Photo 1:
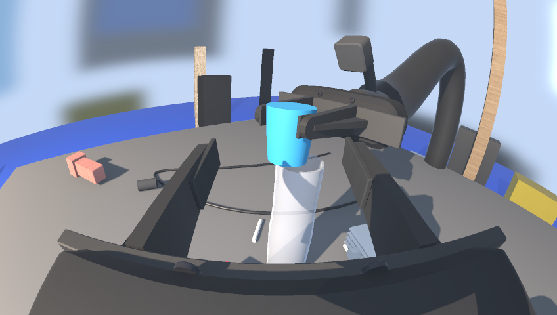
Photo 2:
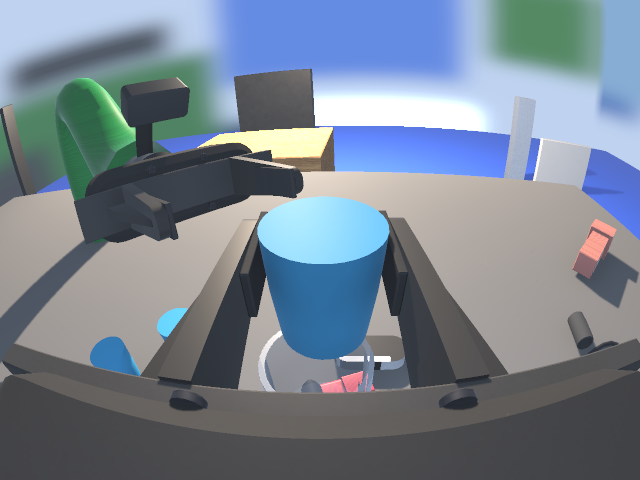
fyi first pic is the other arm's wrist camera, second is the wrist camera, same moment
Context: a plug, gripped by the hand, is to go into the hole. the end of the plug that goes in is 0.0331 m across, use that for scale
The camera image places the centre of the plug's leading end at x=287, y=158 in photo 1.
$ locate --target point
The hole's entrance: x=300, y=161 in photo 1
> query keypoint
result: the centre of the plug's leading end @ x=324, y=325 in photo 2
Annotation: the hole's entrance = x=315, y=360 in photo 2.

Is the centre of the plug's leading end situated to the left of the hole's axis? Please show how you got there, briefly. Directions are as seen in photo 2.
Bottom at x=324, y=325, hole at x=315, y=360
Gap along the axis ≈ 4.3 mm
Pushed straight in, it lands at x=325, y=333
Its miss has a component of 11.3 px to the right
Scale that way ≈ 2.96 px/mm
Offset = 11.3 / 2.96 = 3.8 mm
=> no
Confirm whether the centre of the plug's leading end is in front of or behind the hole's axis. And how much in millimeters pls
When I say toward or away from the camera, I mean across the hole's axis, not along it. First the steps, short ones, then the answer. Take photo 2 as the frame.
Photo 2: bottom at x=324, y=325, hole at x=315, y=360
Photo 1: bottom at x=287, y=158, hole at x=300, y=161
Let g be the gap along the axis, d the offset away from photo 2's camera, and s the offset to the right in photo 2
s ≈ 3.8 mm
In photo 2 it looks 12.0 mm out along the axis: 0.59 g + 0.8 d - 0.03 s = 12.0
In photo 1 it looks 0.6 mm out along the axis: 0.91 g - 0.35 d + 0.24 s = 0.6
Solving: g = 4.3 mm, d = 12.0 mm
=> 12.0 mm behind
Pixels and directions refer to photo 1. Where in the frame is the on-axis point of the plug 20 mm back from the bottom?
x=289, y=132
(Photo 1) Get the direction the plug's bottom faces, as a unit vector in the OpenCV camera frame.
[-0.06, 0.92, 0.38]
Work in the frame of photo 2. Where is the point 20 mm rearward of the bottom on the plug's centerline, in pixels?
x=323, y=280
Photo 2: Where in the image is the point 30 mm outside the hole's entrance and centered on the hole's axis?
x=308, y=292
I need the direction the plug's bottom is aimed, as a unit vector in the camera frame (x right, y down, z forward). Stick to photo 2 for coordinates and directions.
[0.02, 0.84, 0.54]
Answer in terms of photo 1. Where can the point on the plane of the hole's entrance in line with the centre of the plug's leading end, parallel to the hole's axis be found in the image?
x=286, y=164
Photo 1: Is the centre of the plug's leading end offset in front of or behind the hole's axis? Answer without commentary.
in front
